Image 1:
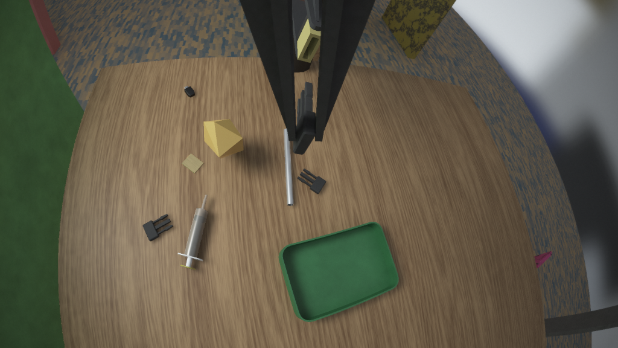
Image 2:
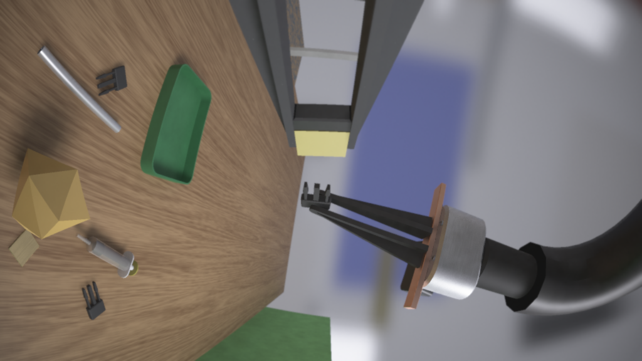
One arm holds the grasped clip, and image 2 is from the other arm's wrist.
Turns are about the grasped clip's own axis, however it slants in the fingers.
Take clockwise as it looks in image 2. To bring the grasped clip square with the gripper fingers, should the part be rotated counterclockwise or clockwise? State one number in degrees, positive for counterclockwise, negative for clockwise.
-16

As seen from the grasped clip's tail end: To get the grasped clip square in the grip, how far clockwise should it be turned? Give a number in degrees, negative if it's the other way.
-16

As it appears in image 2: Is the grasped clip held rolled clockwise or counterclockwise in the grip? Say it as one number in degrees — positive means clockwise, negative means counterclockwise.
-16

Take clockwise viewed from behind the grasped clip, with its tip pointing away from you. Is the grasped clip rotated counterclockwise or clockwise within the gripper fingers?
clockwise
